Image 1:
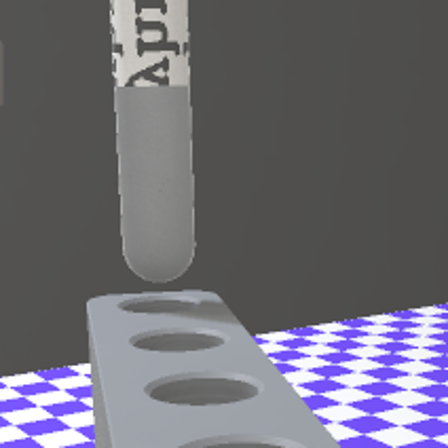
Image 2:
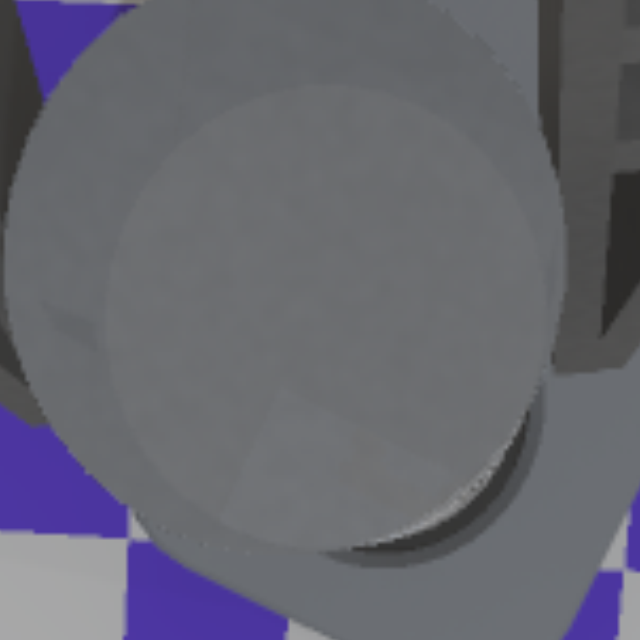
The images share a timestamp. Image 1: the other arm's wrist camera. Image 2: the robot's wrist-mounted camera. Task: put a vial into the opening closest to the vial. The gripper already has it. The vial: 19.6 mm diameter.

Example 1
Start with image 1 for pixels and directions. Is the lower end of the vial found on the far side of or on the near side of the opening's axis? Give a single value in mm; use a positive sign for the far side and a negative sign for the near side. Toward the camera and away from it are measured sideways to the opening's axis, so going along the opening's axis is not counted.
0
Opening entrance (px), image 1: (161, 304)
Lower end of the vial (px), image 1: (160, 281)
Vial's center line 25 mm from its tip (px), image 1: (156, 188)
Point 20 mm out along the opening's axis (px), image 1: (158, 231)
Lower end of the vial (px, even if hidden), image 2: (382, 401)
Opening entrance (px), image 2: (385, 405)
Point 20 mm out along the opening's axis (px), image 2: (375, 393)
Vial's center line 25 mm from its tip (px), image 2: (369, 383)
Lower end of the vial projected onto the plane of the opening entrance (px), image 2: (385, 405)
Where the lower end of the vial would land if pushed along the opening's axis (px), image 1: (161, 304)
